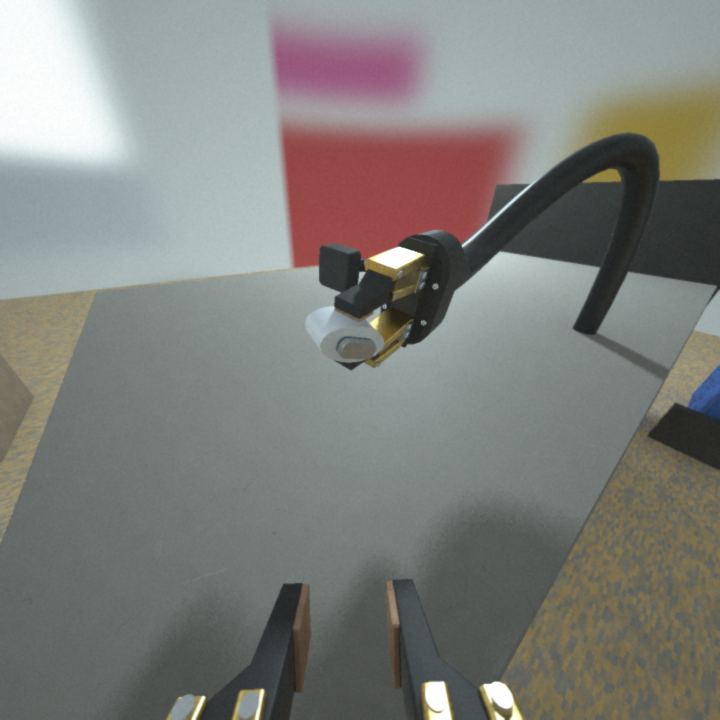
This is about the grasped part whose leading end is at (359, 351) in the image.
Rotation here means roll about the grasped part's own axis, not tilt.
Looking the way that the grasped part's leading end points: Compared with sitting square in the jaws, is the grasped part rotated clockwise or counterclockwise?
Counterclockwise
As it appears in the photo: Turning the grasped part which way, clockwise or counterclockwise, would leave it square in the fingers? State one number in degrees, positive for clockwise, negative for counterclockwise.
-16
